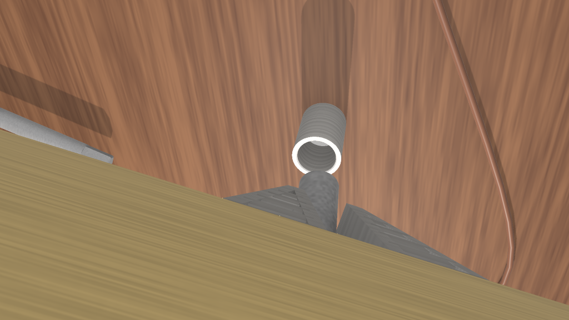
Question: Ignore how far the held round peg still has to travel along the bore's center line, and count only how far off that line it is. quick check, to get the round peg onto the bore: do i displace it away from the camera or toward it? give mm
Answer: away from the camera, 12 mm
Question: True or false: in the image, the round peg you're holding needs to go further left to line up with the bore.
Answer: True
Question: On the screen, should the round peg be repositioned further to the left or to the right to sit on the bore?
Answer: It should be repositioned further to the left.
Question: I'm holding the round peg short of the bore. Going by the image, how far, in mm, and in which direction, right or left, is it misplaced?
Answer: 2 mm, right
